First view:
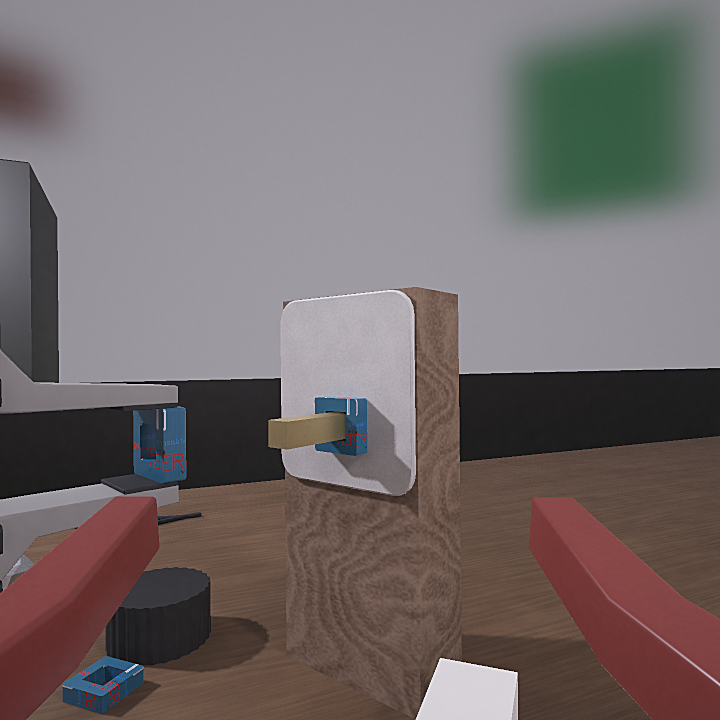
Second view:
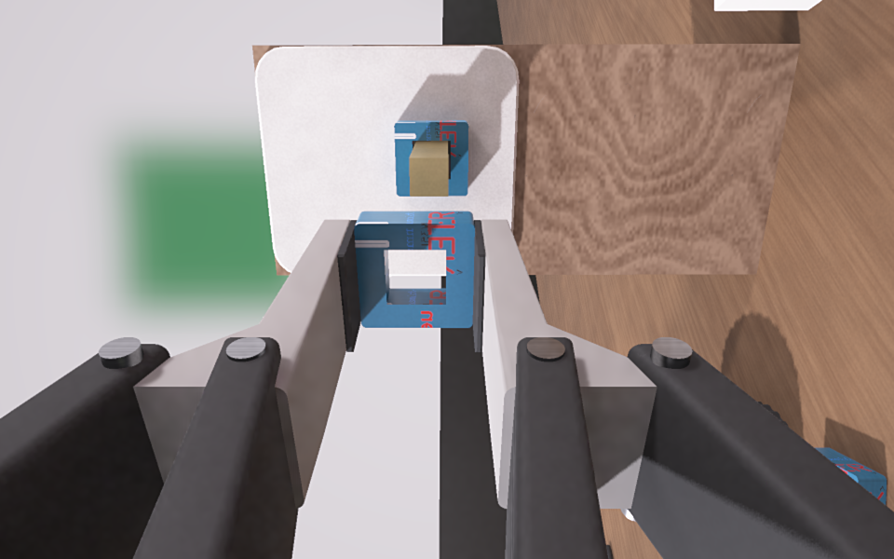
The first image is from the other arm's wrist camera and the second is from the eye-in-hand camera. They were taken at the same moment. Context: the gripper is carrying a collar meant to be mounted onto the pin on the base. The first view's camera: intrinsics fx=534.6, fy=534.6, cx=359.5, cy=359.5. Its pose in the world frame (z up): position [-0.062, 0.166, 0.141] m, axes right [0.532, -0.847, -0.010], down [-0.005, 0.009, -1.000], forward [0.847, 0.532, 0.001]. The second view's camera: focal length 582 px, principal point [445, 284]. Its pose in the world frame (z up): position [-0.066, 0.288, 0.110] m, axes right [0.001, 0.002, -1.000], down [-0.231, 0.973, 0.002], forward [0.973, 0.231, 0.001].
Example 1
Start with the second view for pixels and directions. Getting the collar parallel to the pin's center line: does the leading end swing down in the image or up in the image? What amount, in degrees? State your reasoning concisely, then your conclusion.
Leading end at [417, 262]
10 mm back along its center line: [415, 284]
If it were straight, that would be at [414, 278]
The difference has a component of 5.6 px down in the image
At about 4.89 px/mm, that's 5.6 / 4.89 = 1.1 mm
Its tail end leans asin(1.1 / 10) = 6° that way, so its leading end points up in the image
Final answer: Down, 6°

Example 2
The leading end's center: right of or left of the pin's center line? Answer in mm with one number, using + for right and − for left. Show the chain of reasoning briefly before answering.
Leading end at [417, 262], pin at [428, 177]
Gap along the axis ≈ 36.7 mm
Pushed straight on, it lands at [423, 220]
Its miss has a component of 5.7 px left
Scale that way ≈ 3.79 px/mm
Offset = 5.7 / 3.79 = 1.5 mm
Final answer: -1.5

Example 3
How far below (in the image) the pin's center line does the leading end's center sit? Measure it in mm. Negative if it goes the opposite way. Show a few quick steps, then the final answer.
Leading end at [417, 262], pin at [428, 177]
Gap along the axis ≈ 36.7 mm
Pushed straight on, it lands at [423, 220]
Its miss has a component of 42.9 px down in the image
Scale that way ≈ 3.75 px/mm
Offset = 42.9 / 3.75 = 11.4 mm
Final answer: 11.4

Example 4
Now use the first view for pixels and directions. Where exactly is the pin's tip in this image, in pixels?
[277, 434]

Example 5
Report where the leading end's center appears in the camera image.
[170, 440]

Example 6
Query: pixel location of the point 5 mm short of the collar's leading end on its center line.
[155, 441]

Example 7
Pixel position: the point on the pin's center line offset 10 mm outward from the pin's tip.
[256, 437]

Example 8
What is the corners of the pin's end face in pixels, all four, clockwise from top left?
[268, 420], [286, 421], [287, 449], [268, 447]

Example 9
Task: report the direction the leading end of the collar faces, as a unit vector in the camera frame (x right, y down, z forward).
[0.71, -0.01, 0.70]

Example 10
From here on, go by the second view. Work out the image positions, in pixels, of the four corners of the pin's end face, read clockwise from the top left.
[409, 157], [448, 157], [448, 196], [410, 196]

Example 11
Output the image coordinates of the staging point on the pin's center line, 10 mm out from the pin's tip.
[427, 184]

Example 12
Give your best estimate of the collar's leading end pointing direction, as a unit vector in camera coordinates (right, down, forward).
[0.00, -0.45, 0.89]

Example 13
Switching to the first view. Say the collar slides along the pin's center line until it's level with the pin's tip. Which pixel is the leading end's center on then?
[257, 428]
